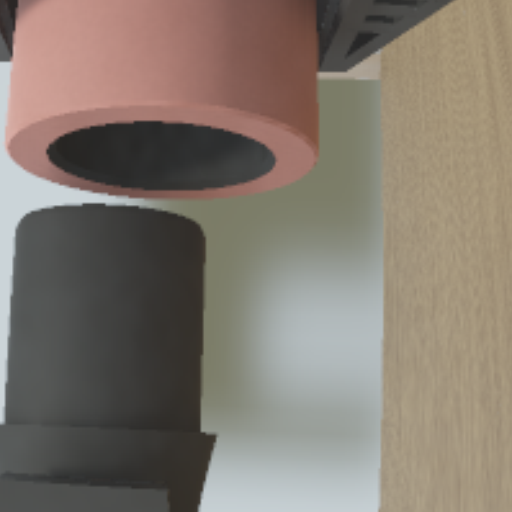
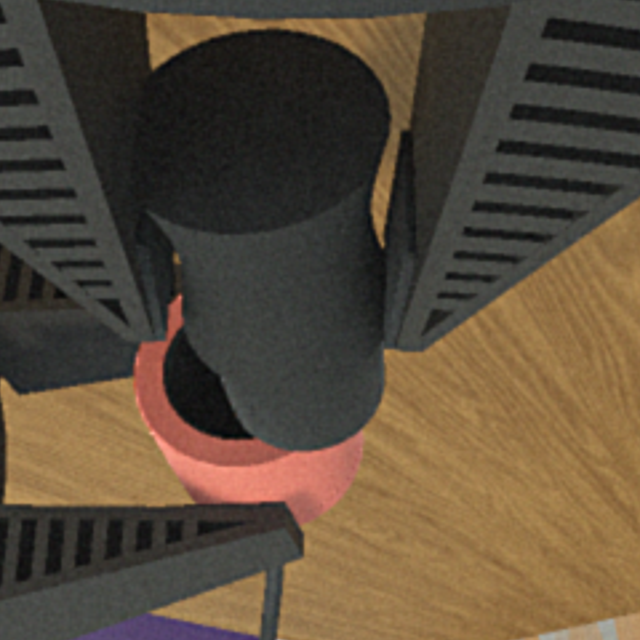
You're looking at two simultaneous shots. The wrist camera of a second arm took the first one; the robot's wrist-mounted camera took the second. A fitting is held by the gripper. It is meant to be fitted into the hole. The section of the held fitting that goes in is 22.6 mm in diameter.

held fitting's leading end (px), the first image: (110, 226)
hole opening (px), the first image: (161, 160)
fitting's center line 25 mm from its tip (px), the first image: (101, 438)
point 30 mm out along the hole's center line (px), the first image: (150, 437)
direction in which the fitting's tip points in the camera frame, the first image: [0.03, -0.98, 0.21]
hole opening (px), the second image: (242, 365)
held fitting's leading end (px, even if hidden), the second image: (306, 382)
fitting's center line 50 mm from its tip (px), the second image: (259, 162)
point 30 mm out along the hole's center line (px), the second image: (206, 256)
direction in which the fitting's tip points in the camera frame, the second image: [0.11, 0.29, 0.95]
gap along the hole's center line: 5.2 mm
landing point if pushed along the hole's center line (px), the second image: (310, 398)
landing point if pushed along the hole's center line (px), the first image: (113, 184)

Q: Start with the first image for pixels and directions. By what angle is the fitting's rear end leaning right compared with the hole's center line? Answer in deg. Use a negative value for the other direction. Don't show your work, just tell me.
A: 0.0

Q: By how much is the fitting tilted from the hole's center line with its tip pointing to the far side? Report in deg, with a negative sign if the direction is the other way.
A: 0.0

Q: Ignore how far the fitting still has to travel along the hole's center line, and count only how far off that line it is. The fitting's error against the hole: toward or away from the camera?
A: Away
